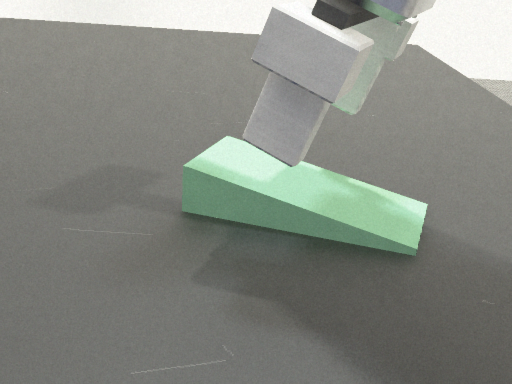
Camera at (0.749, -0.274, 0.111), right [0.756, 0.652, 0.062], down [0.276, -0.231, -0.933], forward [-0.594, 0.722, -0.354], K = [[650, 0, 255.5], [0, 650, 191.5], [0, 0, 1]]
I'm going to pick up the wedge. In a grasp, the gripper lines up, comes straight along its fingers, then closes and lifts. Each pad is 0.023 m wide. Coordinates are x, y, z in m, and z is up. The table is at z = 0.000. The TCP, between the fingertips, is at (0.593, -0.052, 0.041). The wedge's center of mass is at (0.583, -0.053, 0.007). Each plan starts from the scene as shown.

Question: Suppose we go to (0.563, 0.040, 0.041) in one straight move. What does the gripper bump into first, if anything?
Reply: Nothing

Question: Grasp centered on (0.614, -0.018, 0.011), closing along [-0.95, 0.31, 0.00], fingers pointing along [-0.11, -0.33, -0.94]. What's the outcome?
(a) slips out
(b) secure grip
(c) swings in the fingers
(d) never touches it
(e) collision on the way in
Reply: d

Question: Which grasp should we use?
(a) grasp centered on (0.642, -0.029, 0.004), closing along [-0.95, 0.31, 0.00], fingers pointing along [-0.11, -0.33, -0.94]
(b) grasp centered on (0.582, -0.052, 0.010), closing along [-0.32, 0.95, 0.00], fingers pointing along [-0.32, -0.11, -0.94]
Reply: (b)

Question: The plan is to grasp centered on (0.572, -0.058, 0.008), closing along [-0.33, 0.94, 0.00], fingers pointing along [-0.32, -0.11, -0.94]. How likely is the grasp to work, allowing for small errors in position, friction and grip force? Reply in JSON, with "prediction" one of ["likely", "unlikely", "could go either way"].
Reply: {"prediction": "likely"}

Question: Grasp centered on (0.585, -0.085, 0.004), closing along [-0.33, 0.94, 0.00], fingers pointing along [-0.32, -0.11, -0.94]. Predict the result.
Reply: A finger hits the wedge on the way in.

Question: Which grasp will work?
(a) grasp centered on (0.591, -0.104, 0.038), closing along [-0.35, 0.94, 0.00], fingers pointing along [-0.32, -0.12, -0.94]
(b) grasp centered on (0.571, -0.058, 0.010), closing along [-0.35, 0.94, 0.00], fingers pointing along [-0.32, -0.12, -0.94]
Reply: (b)

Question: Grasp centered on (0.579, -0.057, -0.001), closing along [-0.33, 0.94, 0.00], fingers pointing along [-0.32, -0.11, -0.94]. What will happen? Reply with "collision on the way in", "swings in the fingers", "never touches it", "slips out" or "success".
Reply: collision on the way in

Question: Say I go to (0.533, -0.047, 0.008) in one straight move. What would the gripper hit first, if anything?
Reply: The wedge

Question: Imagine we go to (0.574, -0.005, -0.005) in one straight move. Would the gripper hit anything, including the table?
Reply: Yes
